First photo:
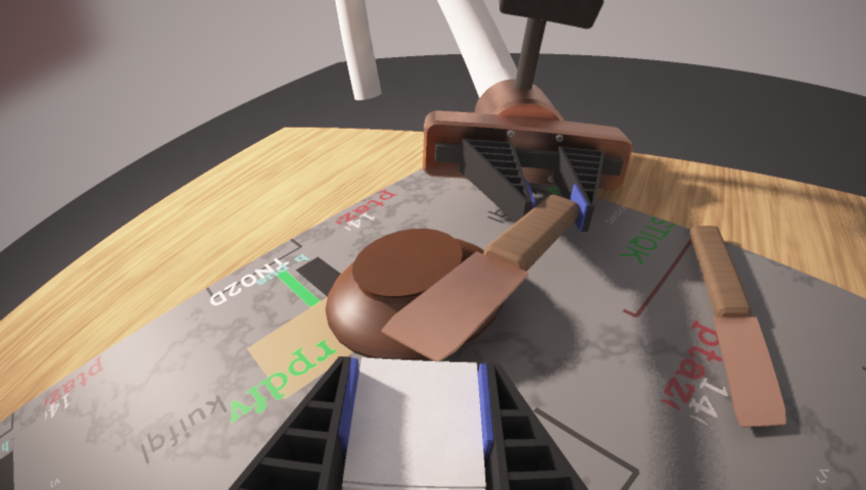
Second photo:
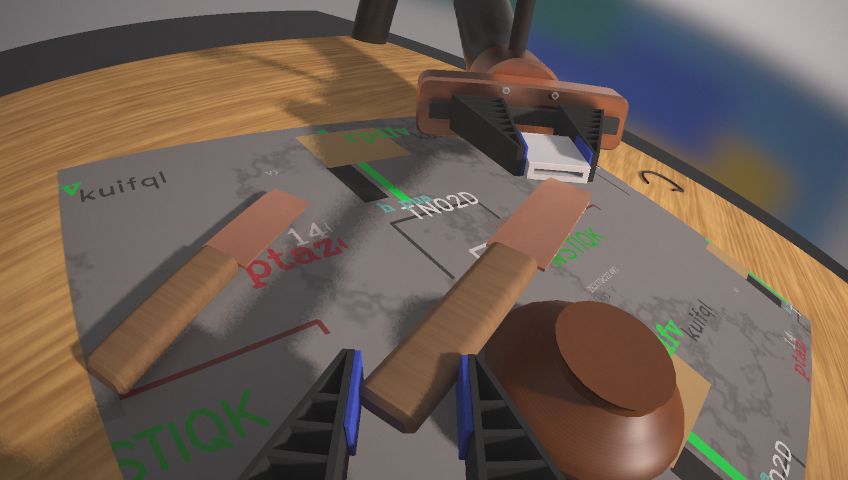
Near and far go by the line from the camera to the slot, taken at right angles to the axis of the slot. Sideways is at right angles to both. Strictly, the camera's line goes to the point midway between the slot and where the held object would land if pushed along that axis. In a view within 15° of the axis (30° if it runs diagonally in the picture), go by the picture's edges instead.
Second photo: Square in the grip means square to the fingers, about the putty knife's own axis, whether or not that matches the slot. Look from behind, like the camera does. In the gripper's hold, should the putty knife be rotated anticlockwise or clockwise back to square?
It should be rotated clockwise by 2 degrees.

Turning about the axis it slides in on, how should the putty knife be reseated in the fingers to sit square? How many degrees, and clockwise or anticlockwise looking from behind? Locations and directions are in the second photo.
2 degrees clockwise

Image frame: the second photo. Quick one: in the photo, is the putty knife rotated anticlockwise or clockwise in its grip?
It's rotated anticlockwise in its grip.

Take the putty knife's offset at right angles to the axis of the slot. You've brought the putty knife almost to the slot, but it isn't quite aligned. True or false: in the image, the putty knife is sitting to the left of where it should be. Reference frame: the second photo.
False

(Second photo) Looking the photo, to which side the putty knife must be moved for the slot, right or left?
Left

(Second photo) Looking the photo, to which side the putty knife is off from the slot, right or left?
Right

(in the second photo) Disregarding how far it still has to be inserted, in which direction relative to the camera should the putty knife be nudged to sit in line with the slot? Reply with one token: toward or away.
toward

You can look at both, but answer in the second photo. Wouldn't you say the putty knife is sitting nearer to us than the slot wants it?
No

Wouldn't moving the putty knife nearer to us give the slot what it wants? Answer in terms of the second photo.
Yes

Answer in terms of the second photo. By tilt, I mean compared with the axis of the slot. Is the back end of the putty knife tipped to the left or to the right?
left

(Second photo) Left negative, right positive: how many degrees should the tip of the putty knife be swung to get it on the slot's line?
-29°

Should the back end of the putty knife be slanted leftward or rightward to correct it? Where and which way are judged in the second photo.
It should be slanted rightward.
